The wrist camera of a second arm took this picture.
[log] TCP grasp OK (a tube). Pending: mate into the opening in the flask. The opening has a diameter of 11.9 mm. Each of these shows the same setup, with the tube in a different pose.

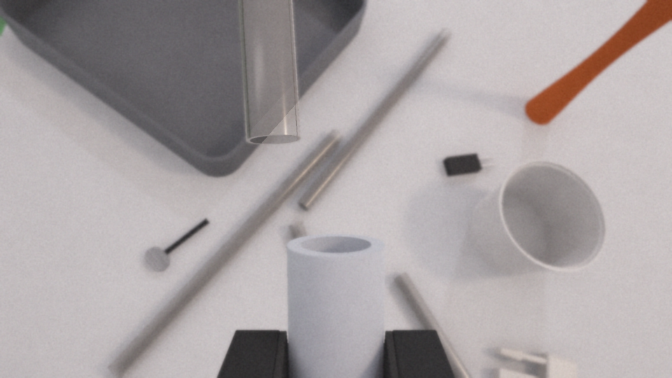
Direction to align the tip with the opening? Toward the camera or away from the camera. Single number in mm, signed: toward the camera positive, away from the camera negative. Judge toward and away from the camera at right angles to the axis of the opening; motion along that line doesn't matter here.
-3.3
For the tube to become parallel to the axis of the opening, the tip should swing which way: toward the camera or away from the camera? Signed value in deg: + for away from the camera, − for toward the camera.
+9
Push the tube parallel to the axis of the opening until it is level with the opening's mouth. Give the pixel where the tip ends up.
[275, 249]
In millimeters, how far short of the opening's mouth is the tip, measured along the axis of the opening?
17.4 mm

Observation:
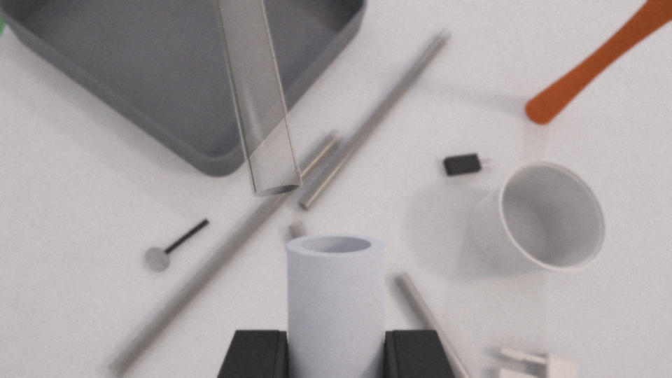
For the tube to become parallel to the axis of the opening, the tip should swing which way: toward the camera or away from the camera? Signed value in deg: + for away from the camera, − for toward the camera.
+16
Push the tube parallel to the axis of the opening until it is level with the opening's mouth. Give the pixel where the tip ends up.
[278, 244]
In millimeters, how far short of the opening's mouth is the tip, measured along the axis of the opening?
9.1 mm

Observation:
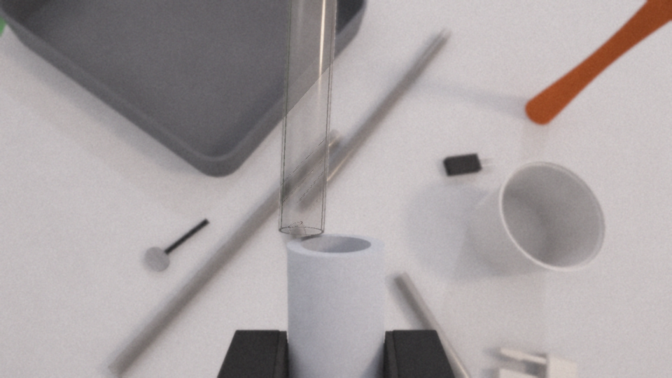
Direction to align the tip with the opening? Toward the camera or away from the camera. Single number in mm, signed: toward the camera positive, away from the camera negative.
+5.7
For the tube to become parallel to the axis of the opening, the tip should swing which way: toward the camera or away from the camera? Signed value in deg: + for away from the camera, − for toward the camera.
+1
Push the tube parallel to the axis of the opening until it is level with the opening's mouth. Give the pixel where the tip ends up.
[301, 236]
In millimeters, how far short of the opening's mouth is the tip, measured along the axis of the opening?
1.1 mm

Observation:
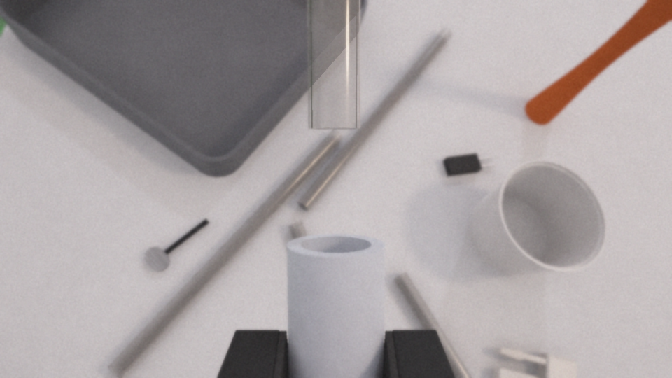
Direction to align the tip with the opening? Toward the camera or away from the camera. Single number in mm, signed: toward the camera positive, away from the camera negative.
-0.1
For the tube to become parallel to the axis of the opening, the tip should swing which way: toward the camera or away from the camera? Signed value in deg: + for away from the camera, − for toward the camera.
0
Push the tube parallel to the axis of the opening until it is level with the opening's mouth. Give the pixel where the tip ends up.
[334, 244]
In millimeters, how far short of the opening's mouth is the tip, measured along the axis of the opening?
19.2 mm

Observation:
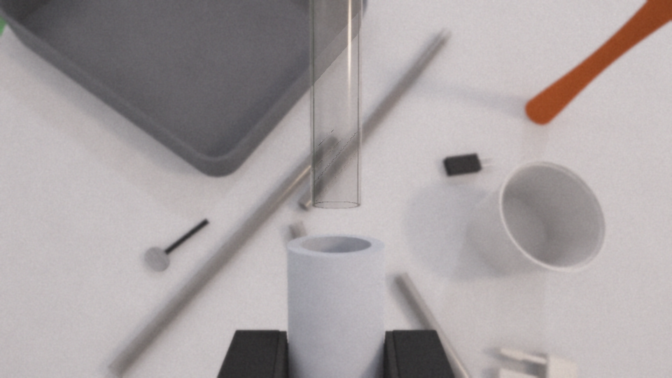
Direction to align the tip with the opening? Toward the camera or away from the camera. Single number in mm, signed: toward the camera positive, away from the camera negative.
0.0
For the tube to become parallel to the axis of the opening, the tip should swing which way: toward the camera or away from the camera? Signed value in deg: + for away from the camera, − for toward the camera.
0
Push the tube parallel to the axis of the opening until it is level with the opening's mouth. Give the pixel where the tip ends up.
[335, 244]
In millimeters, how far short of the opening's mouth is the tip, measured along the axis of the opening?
6.6 mm

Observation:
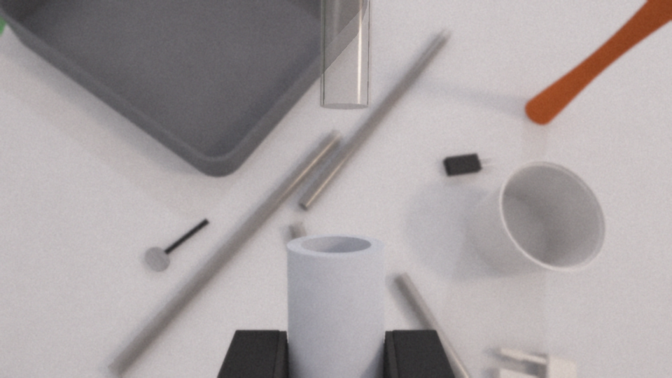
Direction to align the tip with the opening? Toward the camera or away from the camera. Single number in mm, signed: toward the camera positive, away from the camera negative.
+1.0
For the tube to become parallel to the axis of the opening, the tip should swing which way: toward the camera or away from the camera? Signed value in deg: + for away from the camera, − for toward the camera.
+2
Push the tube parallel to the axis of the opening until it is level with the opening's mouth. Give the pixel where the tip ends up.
[345, 242]
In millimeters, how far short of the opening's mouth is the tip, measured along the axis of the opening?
22.9 mm

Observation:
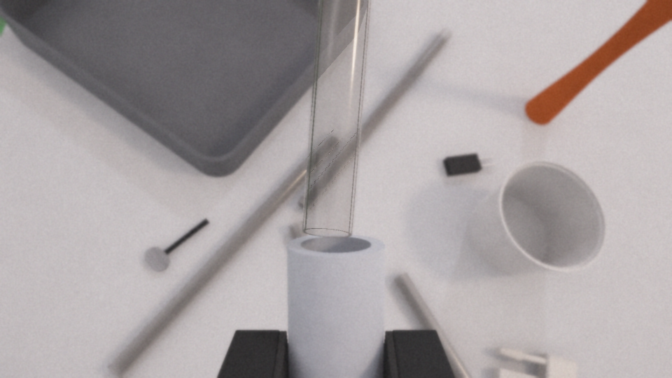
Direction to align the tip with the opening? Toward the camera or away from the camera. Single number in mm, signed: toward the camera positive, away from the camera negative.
-0.9
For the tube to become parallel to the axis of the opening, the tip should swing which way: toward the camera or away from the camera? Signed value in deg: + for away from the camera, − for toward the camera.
+2
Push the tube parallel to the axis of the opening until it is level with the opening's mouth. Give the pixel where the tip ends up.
[327, 245]
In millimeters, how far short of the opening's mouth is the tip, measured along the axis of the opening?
2.1 mm

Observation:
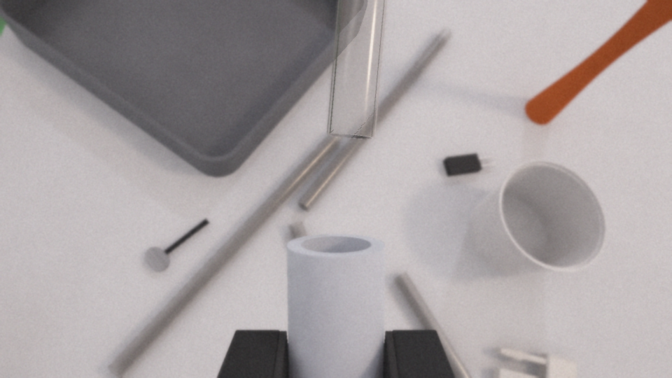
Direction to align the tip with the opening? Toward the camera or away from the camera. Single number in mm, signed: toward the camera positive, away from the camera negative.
+4.0
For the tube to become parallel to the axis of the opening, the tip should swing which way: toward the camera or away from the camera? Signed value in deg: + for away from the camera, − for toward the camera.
+3
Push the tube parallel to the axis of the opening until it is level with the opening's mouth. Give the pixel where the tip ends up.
[350, 238]
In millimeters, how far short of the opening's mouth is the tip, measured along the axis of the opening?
18.0 mm
